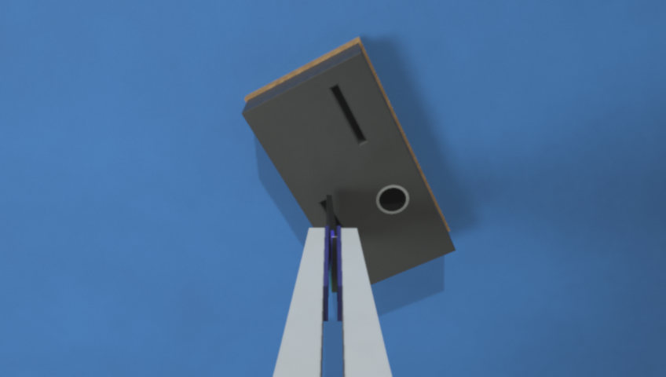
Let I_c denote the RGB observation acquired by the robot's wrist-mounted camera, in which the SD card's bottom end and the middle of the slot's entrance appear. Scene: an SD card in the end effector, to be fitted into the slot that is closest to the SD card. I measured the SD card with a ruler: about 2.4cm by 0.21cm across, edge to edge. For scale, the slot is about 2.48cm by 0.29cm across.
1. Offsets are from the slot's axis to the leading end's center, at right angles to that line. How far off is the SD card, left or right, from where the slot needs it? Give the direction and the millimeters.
3.1 mm left
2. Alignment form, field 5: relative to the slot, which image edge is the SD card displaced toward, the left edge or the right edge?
Left edge
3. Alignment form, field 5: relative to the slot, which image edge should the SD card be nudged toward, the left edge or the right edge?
Right edge
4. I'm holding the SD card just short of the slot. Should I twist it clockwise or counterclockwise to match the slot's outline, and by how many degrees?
Counterclockwise, 27 degrees.
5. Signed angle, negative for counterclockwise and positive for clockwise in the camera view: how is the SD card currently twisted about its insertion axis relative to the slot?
27°
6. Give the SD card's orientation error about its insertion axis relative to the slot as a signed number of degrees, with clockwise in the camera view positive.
27°
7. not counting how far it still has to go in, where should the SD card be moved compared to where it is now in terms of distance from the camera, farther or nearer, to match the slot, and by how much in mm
farther, 5.0 mm
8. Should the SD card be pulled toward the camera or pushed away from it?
pushed
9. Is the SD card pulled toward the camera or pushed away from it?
pulled
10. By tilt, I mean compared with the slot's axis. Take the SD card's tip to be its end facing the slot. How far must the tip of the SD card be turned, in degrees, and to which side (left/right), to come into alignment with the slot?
3 degrees, right
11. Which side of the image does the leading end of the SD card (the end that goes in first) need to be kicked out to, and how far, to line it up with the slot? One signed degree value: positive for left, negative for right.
-3°
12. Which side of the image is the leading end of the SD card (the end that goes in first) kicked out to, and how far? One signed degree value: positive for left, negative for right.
3°
